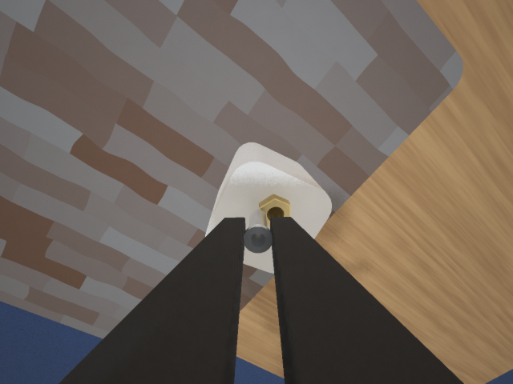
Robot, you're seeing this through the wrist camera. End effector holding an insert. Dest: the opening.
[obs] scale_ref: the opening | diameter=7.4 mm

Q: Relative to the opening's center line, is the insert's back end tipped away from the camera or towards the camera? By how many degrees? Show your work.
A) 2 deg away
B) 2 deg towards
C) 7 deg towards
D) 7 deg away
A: Tip at (257, 217)
10 mm back along its center line: (257, 227)
If it were straight, that would be at (259, 230)
The difference has a component of 3.0 px towards the camera
At about 2.32 px/mm, that's 3.0 / 2.32 = 1.3 mm
Its back end leans asin(1.3 / 10) = 7° that way, so its tip points away from the camera
Answer: C

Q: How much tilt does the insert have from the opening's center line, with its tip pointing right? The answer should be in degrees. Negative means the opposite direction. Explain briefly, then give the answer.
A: Tip at (257, 217)
10 mm back along its center line: (257, 227)
If it were straight, that would be at (259, 230)
The difference has a component of 0.7 px left
At about 2.69 px/mm, that's 0.7 / 2.69 = 0.3 mm
Its back end leans asin(0.3 / 10) = 2° that way, so its tip points right
Answer: 2

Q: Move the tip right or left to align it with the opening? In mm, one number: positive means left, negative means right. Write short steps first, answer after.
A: Tip at (257, 217), opening at (275, 214)
Gap along the axis ≈ 2.0 mm
Pushed straight in, it lands at (257, 215)
Its miss has a component of 17.8 px left
Scale that way ≈ 2.36 px/mm
Offset = 17.8 / 2.36 = 7.5 mm
Answer: -7.5

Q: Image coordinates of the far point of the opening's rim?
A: (276, 222)

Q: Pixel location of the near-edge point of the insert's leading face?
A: (256, 209)

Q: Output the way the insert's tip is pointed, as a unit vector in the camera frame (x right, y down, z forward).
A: [0.00, -0.26, 0.97]
